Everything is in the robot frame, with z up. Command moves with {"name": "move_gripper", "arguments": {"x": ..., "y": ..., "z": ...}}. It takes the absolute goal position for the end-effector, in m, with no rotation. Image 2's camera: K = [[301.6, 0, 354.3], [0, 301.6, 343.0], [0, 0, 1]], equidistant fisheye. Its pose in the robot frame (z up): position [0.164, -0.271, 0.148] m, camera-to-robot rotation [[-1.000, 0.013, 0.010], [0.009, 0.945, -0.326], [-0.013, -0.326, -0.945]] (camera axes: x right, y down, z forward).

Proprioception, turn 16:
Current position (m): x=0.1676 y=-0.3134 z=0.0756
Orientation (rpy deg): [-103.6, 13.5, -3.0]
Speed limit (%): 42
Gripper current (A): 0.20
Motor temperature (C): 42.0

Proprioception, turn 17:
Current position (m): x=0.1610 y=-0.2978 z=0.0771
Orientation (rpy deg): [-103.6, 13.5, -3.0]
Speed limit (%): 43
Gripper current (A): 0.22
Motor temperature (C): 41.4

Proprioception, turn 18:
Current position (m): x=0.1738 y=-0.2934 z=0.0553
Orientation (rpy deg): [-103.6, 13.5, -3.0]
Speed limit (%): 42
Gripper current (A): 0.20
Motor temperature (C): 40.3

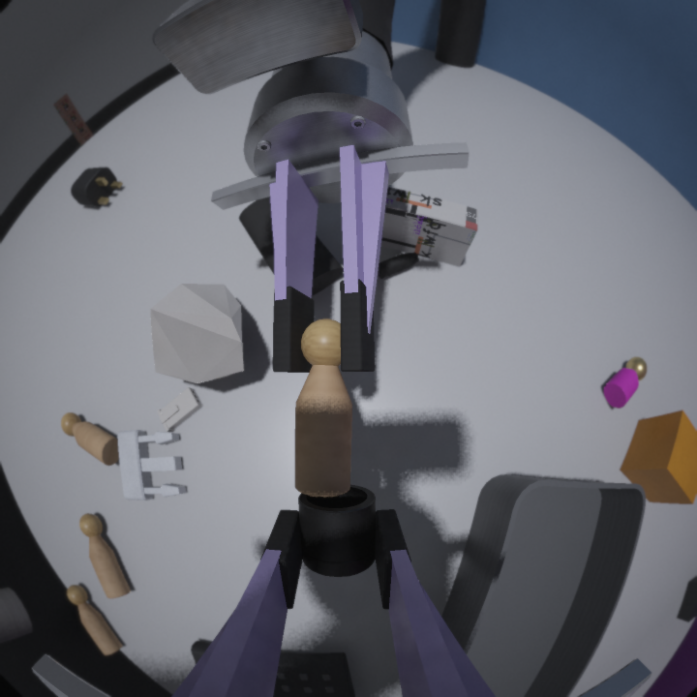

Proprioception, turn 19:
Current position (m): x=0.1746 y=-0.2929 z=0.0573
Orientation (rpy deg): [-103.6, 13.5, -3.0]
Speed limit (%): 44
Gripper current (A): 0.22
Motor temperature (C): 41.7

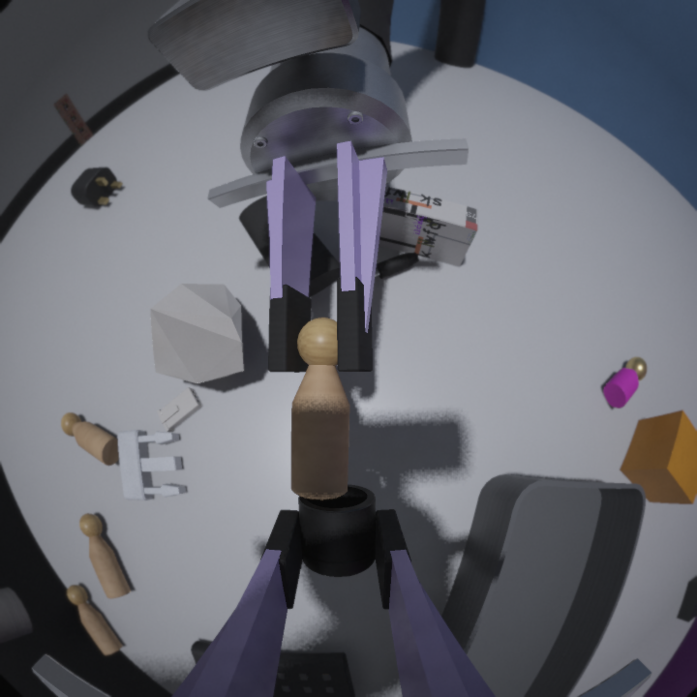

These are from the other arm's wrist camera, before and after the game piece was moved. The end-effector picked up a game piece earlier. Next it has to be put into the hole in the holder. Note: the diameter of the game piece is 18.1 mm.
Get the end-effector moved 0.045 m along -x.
{"name": "move_gripper", "arguments": {"x": 0.1296, "y": -0.2929, "z": 0.0573}}
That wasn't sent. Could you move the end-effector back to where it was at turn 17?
{"name": "move_gripper", "arguments": {"x": 0.1610, "y": -0.2978, "z": 0.0771}}
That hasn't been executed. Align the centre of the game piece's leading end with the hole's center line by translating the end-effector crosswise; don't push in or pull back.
{"name": "move_gripper", "arguments": {"x": 0.1687, "y": -0.2921, "z": 0.0609}}
